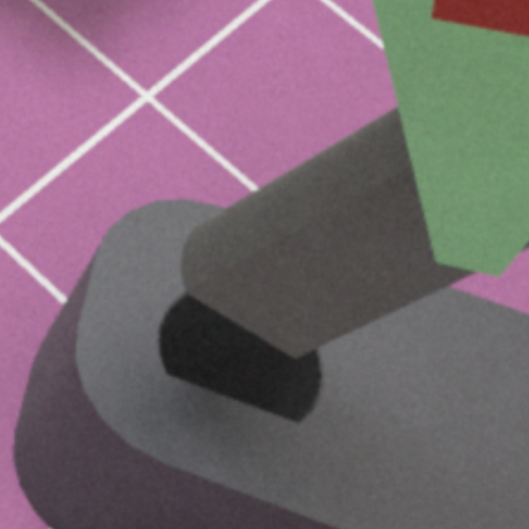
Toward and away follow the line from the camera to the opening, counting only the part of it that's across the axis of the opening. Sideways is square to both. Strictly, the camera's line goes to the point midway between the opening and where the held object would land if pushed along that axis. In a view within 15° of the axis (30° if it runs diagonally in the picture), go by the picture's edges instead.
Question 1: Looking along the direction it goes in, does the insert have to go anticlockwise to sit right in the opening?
Yes
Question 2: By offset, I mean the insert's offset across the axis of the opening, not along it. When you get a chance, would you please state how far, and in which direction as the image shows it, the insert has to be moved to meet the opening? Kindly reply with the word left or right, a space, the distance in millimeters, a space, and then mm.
right 3.3 mm
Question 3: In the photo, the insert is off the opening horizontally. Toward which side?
The left side
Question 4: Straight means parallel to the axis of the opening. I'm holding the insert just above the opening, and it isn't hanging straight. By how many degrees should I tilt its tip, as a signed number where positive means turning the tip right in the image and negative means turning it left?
15.7°
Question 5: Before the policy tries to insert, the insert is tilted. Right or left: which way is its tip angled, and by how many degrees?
Left, 15.7 degrees
